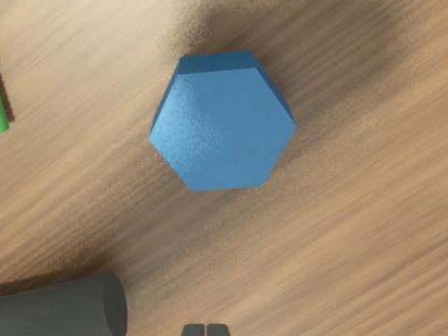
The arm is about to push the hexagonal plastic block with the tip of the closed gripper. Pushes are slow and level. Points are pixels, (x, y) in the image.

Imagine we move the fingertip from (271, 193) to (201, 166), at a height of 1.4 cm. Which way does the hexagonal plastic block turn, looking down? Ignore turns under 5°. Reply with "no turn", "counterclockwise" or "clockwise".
clockwise
